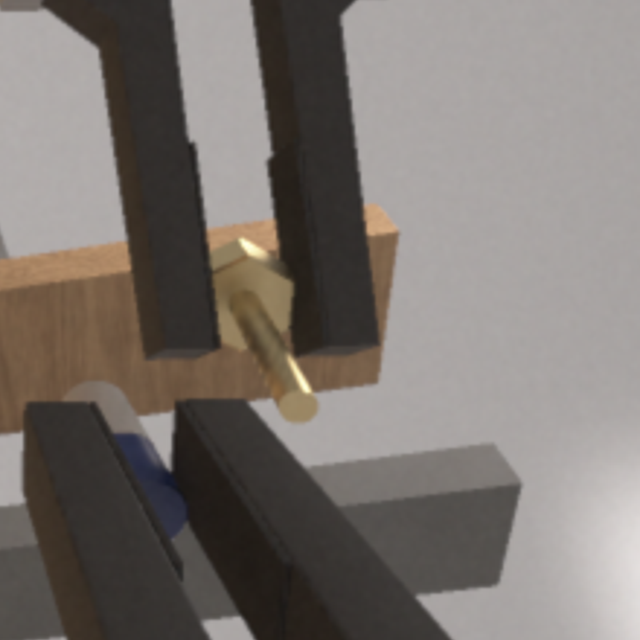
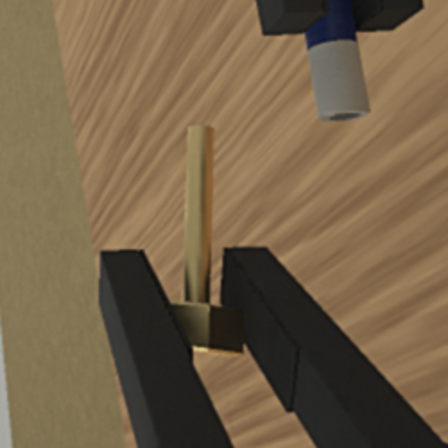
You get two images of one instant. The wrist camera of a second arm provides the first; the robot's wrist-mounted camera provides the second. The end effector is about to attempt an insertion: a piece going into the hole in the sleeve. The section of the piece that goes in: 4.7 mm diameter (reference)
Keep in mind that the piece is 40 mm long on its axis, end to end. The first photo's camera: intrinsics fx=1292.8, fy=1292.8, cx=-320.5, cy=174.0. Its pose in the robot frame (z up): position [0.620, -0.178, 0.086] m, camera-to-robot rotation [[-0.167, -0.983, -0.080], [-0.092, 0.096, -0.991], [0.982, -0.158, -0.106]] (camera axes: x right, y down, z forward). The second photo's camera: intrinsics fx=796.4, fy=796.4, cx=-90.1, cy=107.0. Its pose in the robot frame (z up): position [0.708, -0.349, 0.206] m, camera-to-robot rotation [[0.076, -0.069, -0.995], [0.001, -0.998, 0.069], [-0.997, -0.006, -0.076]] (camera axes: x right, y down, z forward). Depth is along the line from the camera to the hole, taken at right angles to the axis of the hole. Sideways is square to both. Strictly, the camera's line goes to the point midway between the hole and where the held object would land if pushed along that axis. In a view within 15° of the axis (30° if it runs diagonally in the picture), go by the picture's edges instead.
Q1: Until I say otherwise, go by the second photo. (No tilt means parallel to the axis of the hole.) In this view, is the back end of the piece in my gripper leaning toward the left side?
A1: Yes

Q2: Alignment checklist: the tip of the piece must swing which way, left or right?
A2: left
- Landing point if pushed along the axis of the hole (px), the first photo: [302, 411]
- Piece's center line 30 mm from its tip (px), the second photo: [196, 292]
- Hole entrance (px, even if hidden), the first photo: [92, 409]
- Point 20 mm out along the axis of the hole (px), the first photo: [57, 342]

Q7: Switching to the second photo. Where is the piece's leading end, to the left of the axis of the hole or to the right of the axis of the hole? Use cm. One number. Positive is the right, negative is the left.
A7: -2.42
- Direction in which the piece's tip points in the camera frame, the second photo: [0.13, -0.95, 0.27]
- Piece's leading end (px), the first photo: [298, 407]
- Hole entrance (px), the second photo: [344, 116]
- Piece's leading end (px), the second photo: [201, 128]
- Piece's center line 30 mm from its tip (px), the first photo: [247, 310]
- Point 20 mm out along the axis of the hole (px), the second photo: [363, 225]
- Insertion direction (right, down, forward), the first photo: [-0.05, 0.30, -0.95]
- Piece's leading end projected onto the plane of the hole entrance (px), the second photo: [200, 122]
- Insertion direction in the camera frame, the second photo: [-0.02, -0.96, 0.28]

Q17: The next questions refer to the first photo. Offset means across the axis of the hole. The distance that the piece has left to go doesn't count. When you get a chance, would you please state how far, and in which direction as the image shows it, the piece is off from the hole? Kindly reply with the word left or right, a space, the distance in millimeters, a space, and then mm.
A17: right 21.0 mm

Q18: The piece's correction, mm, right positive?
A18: -21.0 mm
